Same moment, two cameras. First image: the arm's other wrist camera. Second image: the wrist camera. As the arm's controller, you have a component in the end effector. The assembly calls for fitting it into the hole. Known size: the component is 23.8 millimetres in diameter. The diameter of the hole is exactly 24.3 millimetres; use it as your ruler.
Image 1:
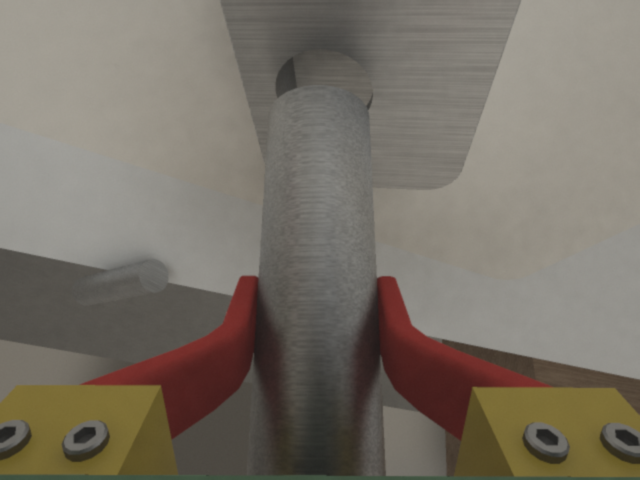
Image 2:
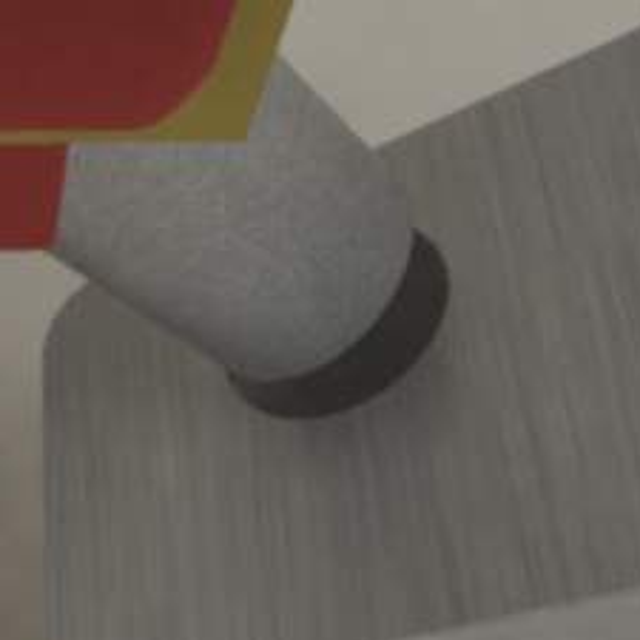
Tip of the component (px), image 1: (318, 120)
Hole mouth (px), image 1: (323, 94)
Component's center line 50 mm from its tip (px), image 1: (317, 336)
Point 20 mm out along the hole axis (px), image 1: (313, 154)
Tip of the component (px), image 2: (298, 267)
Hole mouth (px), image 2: (329, 318)
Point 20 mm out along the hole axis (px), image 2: (259, 202)
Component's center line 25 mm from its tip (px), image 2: (151, 149)
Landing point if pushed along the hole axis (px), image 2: (328, 317)
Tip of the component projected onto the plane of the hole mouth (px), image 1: (323, 94)
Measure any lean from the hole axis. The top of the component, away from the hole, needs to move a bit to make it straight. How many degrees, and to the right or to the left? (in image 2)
11.6° to the right
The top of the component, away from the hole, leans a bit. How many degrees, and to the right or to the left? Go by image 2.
11.6° to the left
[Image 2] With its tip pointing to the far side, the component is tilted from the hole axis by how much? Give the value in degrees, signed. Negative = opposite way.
2.5
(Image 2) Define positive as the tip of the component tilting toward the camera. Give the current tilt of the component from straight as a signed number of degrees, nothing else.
-2.5
